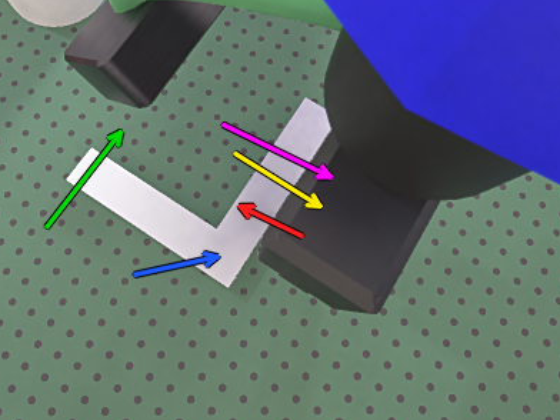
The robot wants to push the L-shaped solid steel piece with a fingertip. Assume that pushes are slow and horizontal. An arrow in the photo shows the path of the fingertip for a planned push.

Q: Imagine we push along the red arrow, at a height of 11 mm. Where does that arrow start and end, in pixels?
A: From (301, 235) to (240, 206)

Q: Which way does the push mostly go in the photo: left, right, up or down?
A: left

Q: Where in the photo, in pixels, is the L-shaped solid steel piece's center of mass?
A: (215, 197)

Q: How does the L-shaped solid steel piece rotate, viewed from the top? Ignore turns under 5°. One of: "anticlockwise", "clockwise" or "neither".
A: neither
